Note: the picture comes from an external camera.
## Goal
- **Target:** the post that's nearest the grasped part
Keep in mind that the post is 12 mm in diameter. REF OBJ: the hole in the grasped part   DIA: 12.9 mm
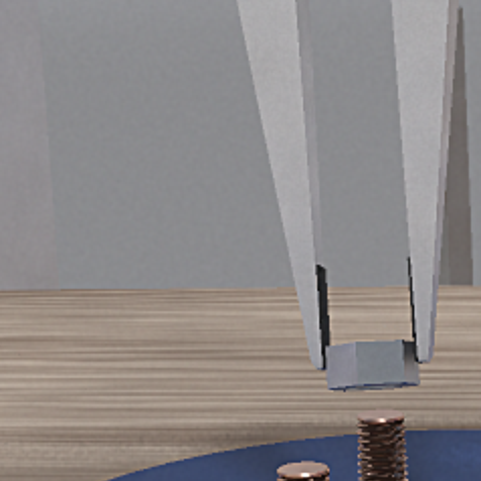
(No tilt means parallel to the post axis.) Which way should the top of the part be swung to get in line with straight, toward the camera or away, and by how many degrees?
Toward the camera, 16°
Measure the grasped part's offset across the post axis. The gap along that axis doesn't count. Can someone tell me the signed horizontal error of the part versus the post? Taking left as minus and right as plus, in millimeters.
-1.2 mm
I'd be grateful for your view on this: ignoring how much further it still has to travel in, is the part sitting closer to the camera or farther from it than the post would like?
closer
